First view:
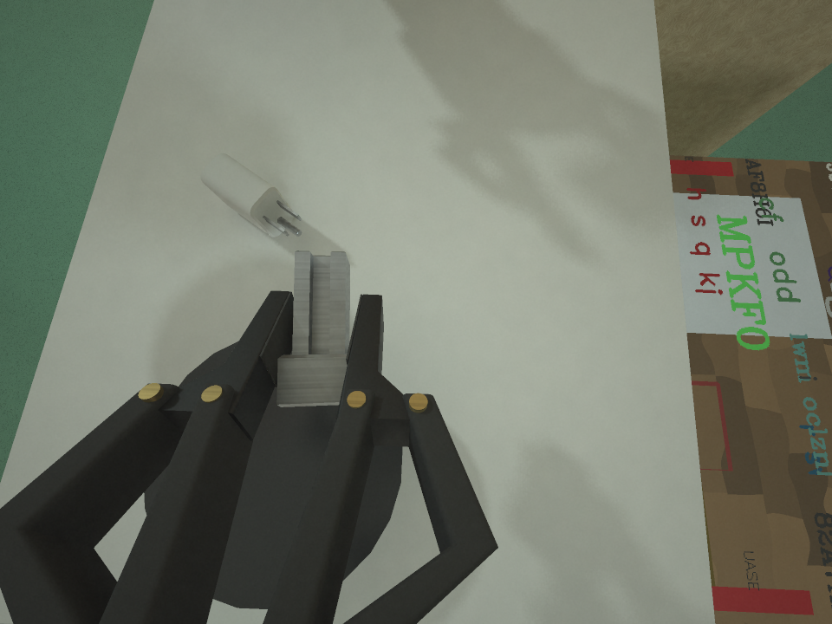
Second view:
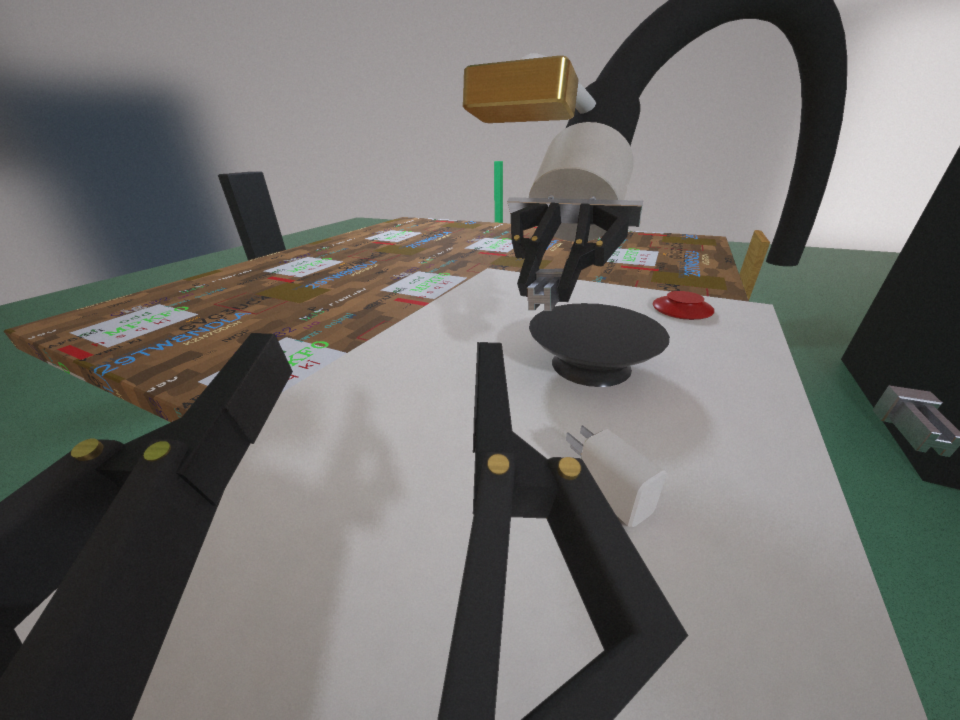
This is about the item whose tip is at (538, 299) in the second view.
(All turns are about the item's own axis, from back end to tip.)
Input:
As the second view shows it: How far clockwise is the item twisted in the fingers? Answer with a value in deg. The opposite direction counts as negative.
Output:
-6
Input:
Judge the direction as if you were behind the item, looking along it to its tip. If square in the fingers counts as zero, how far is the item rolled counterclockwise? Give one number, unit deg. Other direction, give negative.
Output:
-6
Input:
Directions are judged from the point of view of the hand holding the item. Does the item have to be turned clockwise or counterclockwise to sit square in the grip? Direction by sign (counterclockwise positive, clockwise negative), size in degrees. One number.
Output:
6
